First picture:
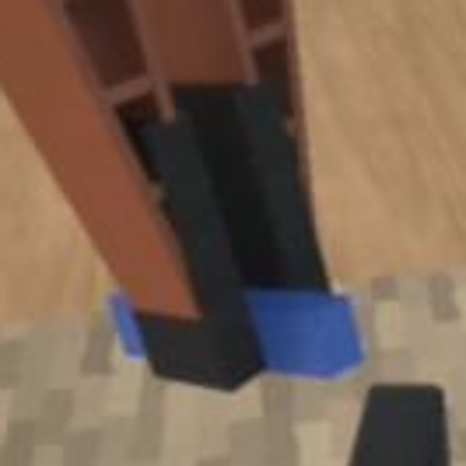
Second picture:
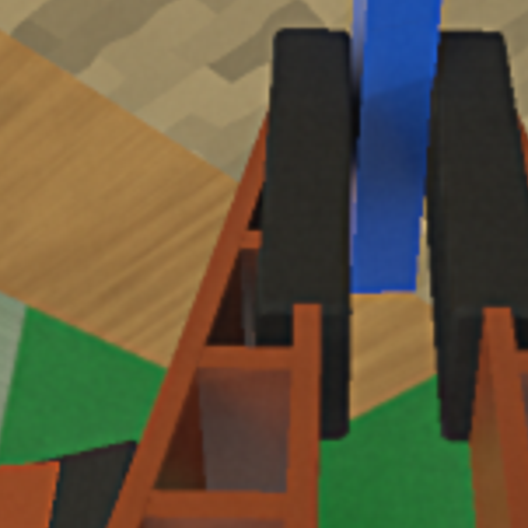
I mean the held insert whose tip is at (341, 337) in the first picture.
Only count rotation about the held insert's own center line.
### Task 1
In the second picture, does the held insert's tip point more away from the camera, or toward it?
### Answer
Away
